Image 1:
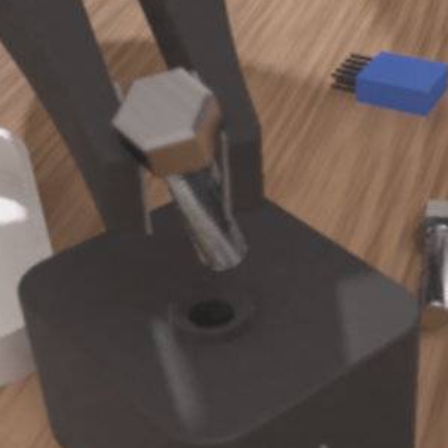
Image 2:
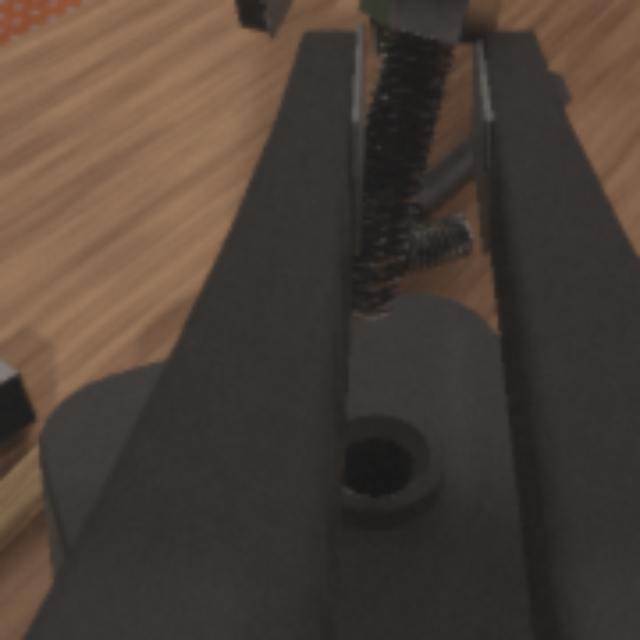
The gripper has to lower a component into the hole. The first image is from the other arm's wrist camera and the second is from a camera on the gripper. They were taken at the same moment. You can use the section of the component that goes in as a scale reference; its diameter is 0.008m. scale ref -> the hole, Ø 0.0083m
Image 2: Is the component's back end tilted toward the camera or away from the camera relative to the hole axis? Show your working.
If it were straight, the component would be seen about 51° from end-on
It's seen about 70° from end-on
Its back end leans 70 - 51 = 19° away from the camera, so its tip points toward the camera
So: Away
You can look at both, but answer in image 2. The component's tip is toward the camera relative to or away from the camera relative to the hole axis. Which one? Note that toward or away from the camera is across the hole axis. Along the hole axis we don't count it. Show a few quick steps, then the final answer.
Image 2: tip at (355, 304), hole at (375, 454)
Image 1: tip at (223, 250), hole at (210, 307)
Let g be the gap along the axis, d the offset away from image 2's camera, and s the offset to the right in image 2
s ≈ -2.2 mm
In image 2 it looks 14.5 mm out along the axis: 0.72 g + 0.7 d + 0.01 s = 14.5
In image 1 it looks 9.0 mm out along the axis: 0.78 g - 0.61 d - 0.11 s = 9.0
Solving: g = 15.2 mm, d = 5.1 mm
So: Away
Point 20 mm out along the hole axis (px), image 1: (200, 212)
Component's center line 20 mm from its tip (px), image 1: (193, 179)
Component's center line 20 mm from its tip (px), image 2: (401, 120)
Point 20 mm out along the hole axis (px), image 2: (376, 298)
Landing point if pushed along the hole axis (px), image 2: (355, 419)
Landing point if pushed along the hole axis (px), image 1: (230, 321)
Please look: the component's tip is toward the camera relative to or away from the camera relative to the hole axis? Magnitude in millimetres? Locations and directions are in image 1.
4.6 mm toward
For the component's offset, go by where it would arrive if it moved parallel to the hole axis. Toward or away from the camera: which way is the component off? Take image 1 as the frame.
Toward the camera
